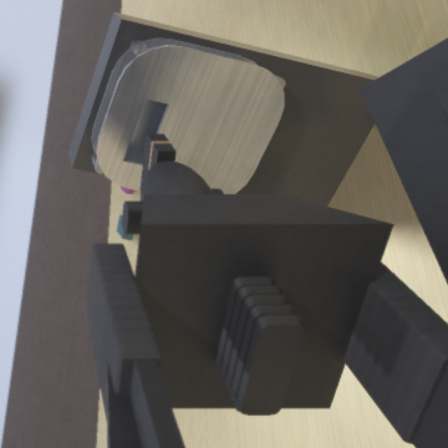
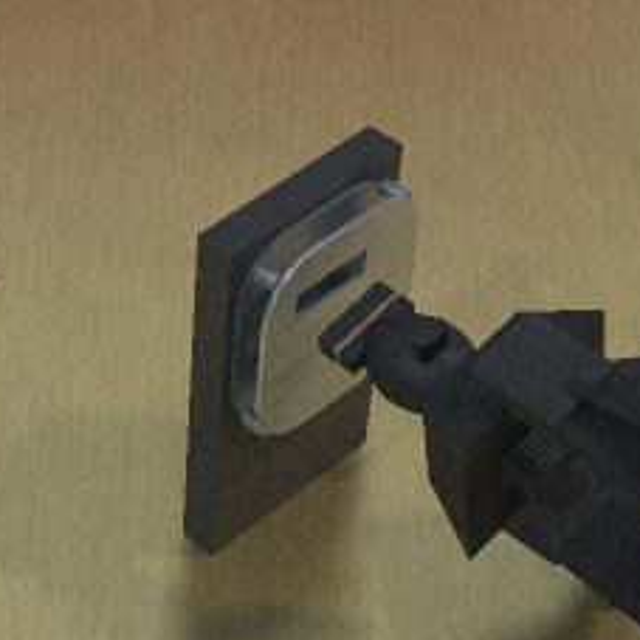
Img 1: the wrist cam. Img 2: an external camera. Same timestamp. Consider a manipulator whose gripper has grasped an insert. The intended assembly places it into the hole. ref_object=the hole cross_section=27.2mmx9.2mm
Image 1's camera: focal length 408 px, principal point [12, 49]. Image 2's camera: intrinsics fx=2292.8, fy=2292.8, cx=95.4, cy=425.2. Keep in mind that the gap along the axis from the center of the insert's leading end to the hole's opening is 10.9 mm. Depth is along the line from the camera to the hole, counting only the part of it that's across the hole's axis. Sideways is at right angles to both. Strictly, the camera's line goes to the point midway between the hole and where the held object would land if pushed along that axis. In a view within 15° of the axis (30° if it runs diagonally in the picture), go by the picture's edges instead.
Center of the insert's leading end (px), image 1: [150, 161]
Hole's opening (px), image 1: [145, 133]
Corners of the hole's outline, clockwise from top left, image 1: [146, 99], [169, 104], [145, 166], [122, 161]
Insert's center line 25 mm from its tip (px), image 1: [177, 208]
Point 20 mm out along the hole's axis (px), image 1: [164, 163]
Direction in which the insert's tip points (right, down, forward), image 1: [0.00, -0.31, 0.95]
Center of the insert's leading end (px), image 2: [348, 315]
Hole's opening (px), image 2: [331, 284]
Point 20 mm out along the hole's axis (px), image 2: [388, 322]
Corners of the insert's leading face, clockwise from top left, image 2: [318, 336], [376, 281], [377, 295], [319, 349]
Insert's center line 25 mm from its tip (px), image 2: [421, 363]
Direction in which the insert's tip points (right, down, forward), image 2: [-0.69, -0.51, 0.51]
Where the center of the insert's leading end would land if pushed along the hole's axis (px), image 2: [317, 295]
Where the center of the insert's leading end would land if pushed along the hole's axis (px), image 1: [141, 145]
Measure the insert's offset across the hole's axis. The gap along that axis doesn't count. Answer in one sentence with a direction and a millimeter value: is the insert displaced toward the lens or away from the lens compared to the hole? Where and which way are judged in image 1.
It is displaced 4.0 mm away from the lens.
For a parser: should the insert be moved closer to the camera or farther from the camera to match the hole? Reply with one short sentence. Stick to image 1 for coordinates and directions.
It should be moved closer to the camera.
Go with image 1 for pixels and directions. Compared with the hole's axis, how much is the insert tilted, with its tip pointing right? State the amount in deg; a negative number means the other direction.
0.0
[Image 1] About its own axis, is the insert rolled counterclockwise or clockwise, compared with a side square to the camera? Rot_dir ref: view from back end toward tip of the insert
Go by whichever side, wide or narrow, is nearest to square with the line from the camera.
Clockwise
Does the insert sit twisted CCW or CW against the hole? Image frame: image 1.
It sits twisted 13.7° CCW.
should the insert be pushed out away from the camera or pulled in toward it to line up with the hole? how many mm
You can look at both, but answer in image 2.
pushed out away from the camera, 3.4 mm
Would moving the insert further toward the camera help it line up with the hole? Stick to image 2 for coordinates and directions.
No
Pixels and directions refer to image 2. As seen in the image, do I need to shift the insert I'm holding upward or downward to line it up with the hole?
upward
